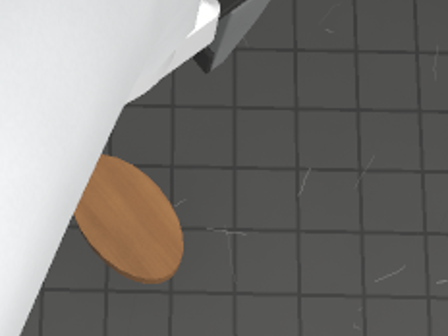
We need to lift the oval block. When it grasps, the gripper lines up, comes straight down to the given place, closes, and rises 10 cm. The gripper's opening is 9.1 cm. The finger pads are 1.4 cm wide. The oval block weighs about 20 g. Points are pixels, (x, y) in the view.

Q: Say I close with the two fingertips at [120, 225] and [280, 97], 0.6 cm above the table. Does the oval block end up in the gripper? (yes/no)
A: no
